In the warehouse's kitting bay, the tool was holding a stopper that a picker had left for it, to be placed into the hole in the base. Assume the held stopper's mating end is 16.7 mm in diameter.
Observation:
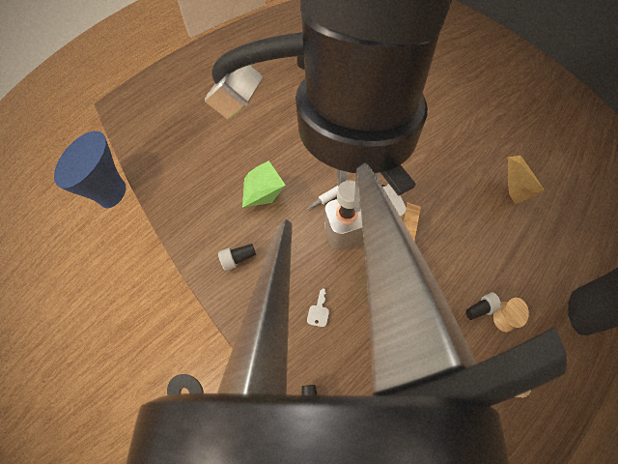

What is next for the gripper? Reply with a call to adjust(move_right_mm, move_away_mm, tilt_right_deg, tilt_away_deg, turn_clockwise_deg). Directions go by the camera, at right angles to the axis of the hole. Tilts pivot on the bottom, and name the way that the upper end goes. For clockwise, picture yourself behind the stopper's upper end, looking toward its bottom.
adjust(0.0, 0.0, 0, 0, 0)
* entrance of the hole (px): x=347, y=211
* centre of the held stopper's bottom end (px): x=347, y=210
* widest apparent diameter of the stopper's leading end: 13 px
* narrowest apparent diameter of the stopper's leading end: 12 px
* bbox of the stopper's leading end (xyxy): [340, 205, 353, 216]
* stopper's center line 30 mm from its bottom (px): x=349, y=195
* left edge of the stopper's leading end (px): x=340, y=209
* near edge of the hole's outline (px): x=346, y=218
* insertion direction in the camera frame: [0.03, 0.42, 0.90]
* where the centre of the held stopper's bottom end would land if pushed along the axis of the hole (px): x=347, y=211
